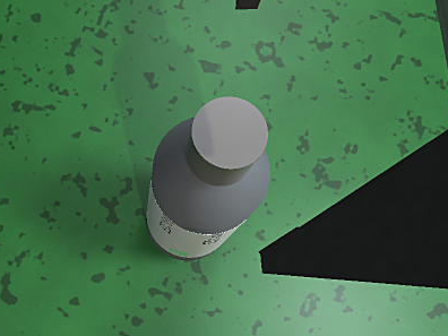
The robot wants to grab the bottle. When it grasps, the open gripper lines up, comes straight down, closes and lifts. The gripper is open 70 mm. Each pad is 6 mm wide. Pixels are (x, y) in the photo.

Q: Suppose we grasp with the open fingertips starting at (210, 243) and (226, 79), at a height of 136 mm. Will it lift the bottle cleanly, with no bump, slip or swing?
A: Yes.
